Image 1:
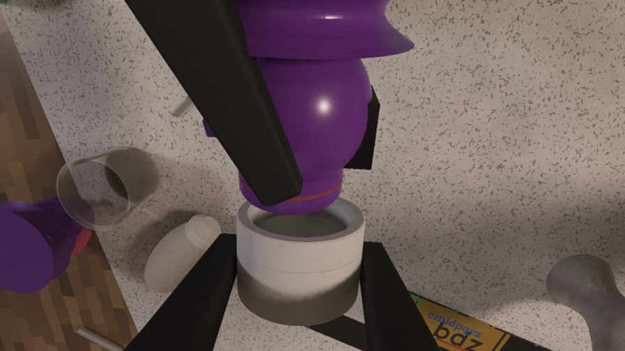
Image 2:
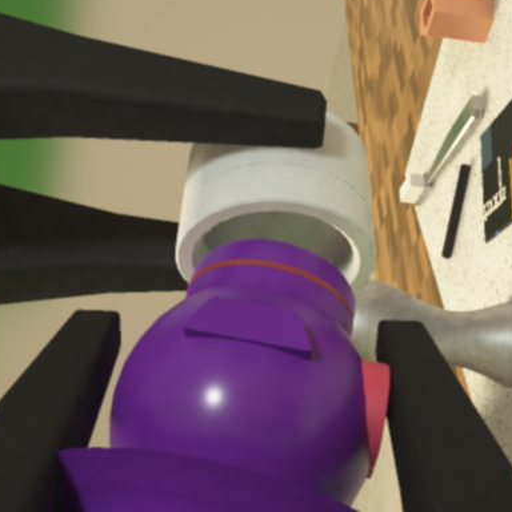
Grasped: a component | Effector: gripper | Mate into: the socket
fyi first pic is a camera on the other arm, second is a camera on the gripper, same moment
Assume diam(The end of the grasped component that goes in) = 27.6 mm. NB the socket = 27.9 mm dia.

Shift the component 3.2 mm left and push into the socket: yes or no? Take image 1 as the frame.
No. That move goes the wrong way. Tilt the component's tail end 10 degrees away from the camera, pivoting on its leading end. Shift the component 3.2 mm right. Then guide it straight in.
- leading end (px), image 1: (290, 187)
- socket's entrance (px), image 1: (301, 212)
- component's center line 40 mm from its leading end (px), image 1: (294, 32)
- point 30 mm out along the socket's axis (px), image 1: (306, 103)
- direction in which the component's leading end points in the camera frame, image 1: [-0.05, 0.88, 0.47]
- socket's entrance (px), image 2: (275, 264)
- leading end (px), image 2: (274, 287)
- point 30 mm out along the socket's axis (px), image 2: (270, 428)
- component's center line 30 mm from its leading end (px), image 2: (233, 463)
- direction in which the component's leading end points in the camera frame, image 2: [0.19, -0.72, 0.66]
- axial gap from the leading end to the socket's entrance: 7.1 mm
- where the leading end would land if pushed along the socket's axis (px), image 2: (275, 253)
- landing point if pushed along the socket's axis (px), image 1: (290, 211)
